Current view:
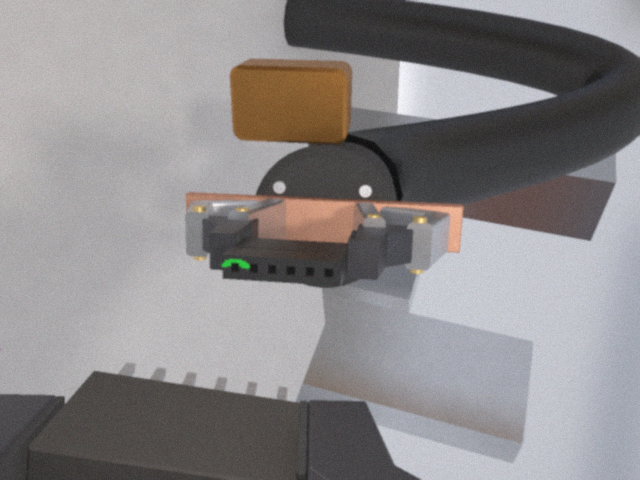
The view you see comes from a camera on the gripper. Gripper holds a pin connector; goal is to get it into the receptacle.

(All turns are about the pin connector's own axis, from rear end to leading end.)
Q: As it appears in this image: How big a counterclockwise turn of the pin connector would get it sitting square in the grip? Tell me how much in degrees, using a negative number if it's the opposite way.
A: 8
